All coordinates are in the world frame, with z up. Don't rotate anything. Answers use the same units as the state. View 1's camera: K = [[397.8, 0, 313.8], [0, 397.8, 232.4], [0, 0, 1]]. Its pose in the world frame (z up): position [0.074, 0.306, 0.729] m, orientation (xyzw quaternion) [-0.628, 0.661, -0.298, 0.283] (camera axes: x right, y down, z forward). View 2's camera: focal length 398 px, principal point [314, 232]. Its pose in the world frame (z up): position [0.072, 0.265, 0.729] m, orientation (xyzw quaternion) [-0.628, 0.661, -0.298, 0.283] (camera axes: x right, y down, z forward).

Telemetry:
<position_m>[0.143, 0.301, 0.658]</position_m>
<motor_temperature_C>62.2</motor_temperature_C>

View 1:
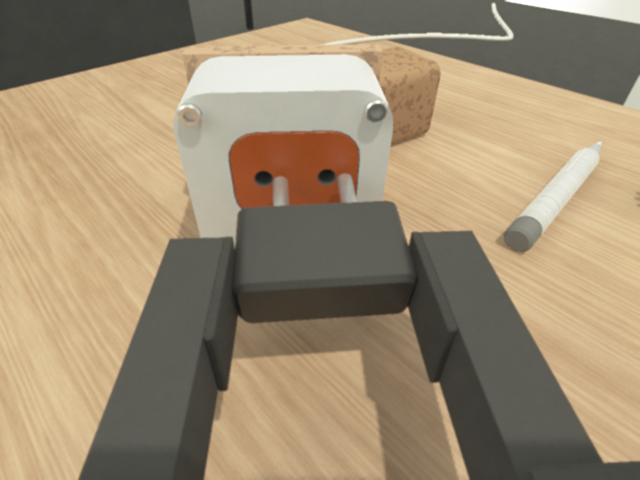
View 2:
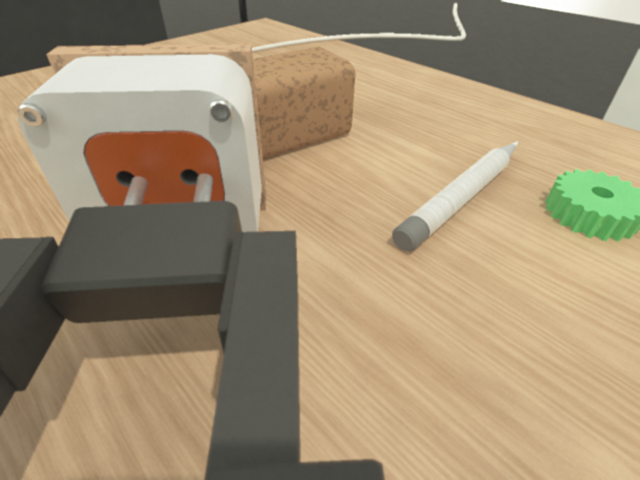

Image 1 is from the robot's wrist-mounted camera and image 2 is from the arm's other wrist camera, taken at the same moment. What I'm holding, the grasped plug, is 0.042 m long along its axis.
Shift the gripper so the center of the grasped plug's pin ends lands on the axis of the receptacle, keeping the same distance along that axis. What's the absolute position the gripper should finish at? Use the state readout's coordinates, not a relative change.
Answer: [0.143, 0.306, 0.657]
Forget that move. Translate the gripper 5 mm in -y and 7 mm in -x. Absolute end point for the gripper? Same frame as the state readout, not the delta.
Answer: [0.136, 0.296, 0.658]
